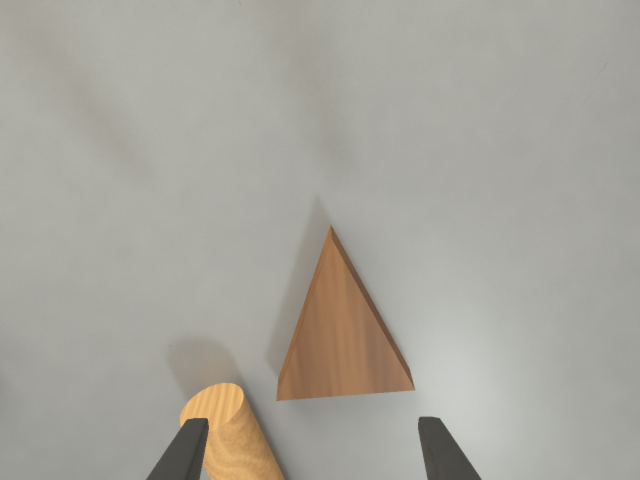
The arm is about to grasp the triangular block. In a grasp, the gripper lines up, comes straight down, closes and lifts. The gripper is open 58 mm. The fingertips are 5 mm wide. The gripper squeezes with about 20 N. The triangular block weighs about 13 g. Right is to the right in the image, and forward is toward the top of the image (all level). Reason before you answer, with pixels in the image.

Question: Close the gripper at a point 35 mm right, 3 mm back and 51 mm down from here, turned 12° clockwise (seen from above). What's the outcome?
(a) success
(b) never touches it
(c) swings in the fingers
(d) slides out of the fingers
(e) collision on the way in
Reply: Open fingertips: (331, 309) and (481, 336)
Their height above the table: 6 mm
Way in: a finger hits the triangular block at (332, 314).
Answer: e
